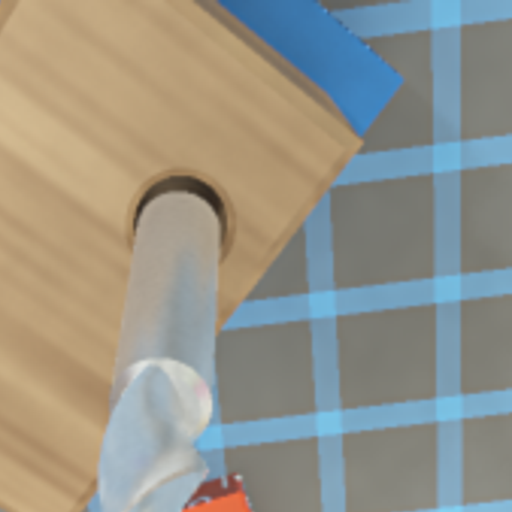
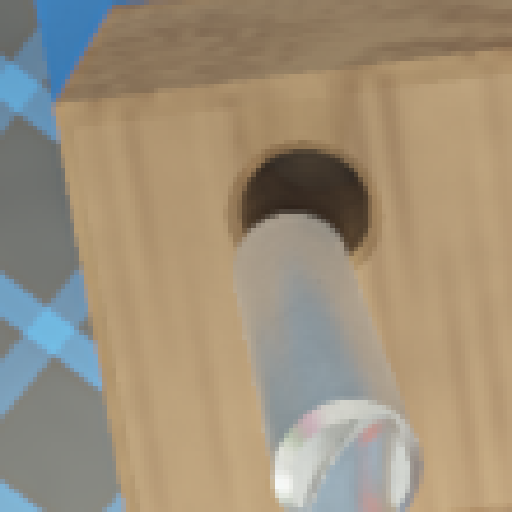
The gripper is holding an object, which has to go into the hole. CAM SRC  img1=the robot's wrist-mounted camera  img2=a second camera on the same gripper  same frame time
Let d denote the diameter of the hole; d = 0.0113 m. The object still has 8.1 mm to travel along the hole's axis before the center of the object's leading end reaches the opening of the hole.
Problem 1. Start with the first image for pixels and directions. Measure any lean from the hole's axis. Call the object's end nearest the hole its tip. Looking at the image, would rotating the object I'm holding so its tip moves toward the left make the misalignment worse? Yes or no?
No
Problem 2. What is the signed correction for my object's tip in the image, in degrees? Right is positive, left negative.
-5°
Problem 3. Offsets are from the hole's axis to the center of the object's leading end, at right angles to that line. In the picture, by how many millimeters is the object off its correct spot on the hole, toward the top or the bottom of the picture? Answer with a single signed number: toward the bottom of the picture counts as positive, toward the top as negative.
-2 mm
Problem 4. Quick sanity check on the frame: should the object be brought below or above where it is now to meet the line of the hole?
Below
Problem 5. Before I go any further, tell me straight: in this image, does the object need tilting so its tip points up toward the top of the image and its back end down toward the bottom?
No
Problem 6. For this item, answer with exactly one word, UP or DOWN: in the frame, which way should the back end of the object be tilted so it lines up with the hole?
UP
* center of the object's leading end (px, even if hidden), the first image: (178, 230)
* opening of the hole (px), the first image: (180, 226)
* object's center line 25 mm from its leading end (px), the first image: (168, 327)
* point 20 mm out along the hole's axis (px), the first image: (188, 272)
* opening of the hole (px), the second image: (304, 215)
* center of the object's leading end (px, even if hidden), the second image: (290, 265)
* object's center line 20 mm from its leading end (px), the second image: (315, 352)
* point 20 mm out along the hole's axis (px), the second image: (288, 303)
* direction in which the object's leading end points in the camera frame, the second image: [-0.16, -0.18, 0.97]
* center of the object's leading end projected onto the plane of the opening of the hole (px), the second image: (296, 231)
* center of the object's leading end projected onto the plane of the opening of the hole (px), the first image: (176, 213)
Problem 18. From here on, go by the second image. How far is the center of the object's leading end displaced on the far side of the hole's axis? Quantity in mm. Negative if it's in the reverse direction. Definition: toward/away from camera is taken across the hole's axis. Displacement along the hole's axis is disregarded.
2
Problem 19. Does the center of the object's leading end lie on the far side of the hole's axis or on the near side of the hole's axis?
far side
